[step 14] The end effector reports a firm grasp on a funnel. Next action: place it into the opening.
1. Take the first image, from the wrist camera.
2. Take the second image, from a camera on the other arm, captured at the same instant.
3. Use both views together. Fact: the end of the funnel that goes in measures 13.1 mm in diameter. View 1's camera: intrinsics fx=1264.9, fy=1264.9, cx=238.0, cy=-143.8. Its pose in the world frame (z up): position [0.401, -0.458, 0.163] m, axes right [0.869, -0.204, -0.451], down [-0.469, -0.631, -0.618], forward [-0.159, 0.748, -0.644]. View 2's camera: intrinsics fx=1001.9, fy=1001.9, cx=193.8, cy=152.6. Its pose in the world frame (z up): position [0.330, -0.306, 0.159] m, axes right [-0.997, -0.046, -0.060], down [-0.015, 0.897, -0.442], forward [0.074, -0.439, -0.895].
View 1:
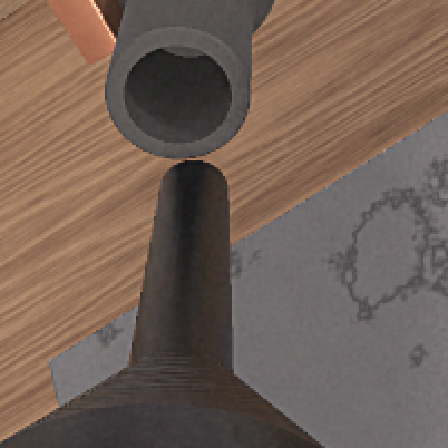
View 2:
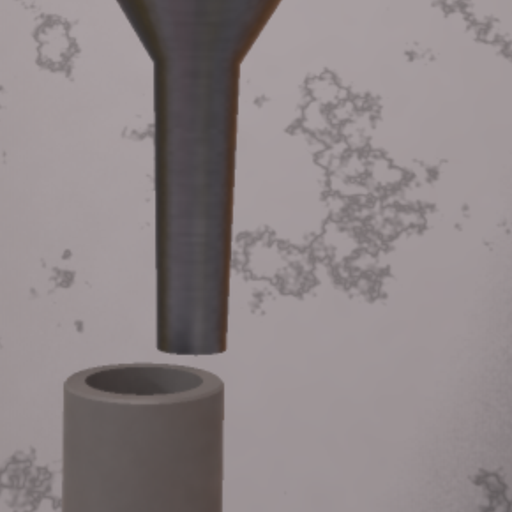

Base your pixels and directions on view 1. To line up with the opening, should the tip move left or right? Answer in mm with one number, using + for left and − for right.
4.2
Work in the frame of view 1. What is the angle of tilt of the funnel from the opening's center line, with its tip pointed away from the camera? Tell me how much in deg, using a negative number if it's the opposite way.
-1
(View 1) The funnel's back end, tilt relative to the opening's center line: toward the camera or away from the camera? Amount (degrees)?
1° away
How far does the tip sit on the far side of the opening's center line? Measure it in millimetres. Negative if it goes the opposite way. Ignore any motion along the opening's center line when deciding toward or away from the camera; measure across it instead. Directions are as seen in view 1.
14.7
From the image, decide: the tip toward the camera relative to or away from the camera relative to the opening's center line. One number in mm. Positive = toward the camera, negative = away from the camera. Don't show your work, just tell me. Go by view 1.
-14.7
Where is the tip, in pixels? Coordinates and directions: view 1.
(194, 190)
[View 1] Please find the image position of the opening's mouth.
(177, 95)
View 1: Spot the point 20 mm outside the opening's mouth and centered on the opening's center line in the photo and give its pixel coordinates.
(167, 164)
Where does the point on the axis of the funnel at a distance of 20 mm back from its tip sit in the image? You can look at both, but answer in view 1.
(187, 272)
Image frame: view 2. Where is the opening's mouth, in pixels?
(144, 380)
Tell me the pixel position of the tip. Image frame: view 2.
(191, 348)
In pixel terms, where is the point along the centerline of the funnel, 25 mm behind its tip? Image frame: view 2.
(194, 182)
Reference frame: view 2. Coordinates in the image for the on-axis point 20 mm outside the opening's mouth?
(146, 233)
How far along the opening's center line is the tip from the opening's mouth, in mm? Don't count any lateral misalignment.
1.5 mm
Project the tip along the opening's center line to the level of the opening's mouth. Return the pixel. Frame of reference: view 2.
(191, 358)
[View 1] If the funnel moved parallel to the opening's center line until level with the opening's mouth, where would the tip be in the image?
(194, 185)
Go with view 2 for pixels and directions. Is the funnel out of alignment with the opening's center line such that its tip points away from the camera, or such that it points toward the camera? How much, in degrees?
2° toward
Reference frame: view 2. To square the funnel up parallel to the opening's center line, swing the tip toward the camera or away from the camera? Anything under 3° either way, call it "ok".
ok
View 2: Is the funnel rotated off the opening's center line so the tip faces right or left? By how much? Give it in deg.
0°
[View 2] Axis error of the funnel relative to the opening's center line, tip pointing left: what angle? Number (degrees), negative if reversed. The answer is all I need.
0
